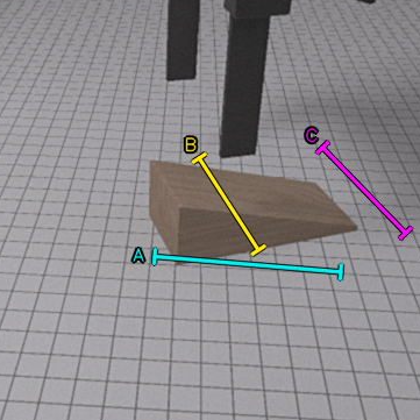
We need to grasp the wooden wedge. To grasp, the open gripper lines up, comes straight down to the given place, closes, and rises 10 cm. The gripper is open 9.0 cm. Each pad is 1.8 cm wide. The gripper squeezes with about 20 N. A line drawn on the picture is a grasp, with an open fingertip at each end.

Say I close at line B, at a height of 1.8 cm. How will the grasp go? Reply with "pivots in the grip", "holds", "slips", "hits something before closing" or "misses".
holds
